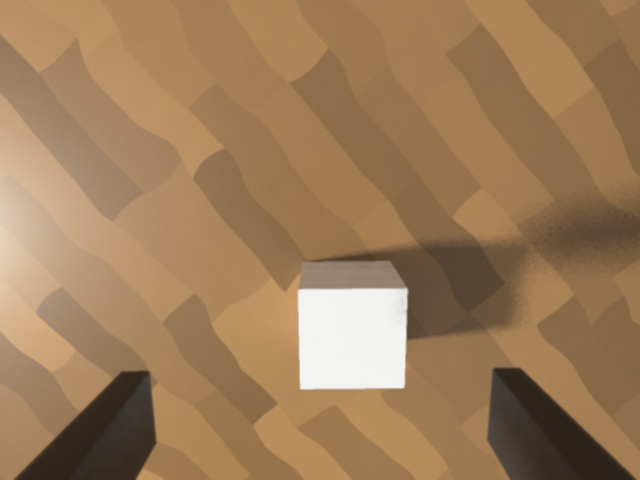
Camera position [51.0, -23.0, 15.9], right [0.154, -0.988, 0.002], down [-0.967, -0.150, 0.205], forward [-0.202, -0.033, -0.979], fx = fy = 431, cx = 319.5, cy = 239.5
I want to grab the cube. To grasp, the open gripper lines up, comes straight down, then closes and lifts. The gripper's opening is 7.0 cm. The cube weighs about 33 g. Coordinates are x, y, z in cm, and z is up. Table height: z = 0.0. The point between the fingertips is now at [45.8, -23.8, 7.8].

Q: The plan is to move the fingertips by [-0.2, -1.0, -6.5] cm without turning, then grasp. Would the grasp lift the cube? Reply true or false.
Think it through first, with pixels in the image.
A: Open fingertips: [248, 309] and [445, 307]
Their height above the table: 1.3 cm
Way in: clear.
The fingers overlap it by 2.0 cm from their tips.
Width at the pads: 3.2 cm
Once gripped, the pads press on it head-on.
Weight: about 33 g
Center of mass: [348, 319], 0.3 cm horizontally from the middle of where it's gripped
The pads can hold that.
Answer: true
